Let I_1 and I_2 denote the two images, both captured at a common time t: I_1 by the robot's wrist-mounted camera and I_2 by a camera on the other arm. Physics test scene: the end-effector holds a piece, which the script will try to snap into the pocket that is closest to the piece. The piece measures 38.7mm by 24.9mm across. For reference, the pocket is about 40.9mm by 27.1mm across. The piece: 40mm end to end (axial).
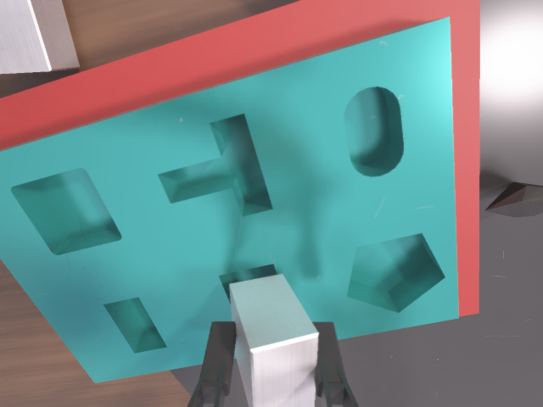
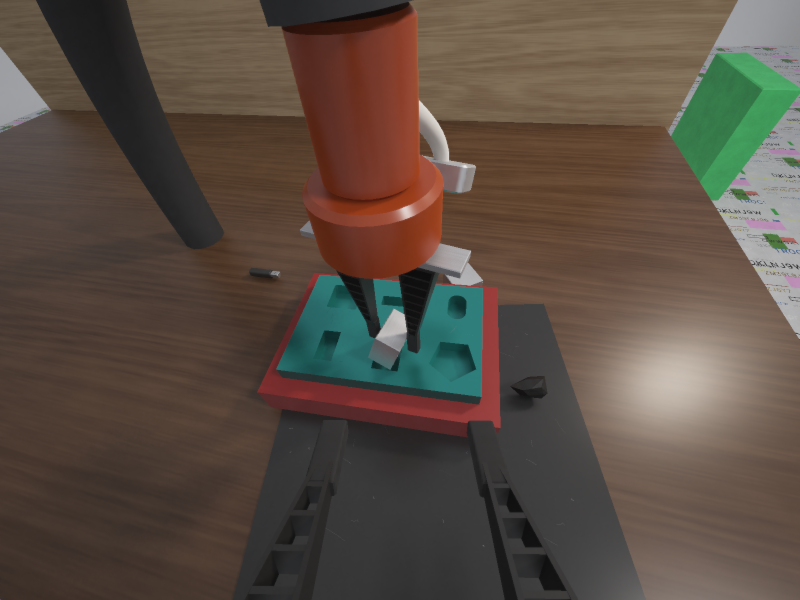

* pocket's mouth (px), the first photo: (257, 302)
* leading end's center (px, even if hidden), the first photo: (257, 312)
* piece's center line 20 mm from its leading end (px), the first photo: (269, 343)
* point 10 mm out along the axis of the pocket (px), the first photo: (256, 317)
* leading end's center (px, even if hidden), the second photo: (387, 348)
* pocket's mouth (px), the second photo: (388, 352)
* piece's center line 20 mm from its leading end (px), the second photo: (391, 339)
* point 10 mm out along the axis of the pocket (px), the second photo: (387, 346)
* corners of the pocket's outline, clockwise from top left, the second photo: (379, 334), (404, 337), (397, 371), (370, 368)
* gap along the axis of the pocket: 6.5 mm
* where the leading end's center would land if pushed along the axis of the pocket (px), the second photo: (388, 352)
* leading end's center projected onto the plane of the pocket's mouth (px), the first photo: (257, 302)
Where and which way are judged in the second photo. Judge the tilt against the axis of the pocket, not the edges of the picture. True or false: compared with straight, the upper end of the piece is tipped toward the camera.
True
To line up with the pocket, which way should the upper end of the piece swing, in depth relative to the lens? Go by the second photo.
Away from the lens
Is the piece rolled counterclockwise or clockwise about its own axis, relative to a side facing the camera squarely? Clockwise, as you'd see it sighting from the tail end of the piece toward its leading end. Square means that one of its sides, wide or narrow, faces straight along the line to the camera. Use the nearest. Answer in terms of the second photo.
clockwise
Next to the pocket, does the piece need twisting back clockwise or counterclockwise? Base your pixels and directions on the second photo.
counterclockwise
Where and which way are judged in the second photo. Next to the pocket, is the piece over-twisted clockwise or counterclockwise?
clockwise
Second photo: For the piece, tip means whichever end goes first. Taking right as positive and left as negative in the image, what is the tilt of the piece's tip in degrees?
-17°
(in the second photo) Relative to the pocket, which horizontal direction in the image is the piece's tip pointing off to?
Left
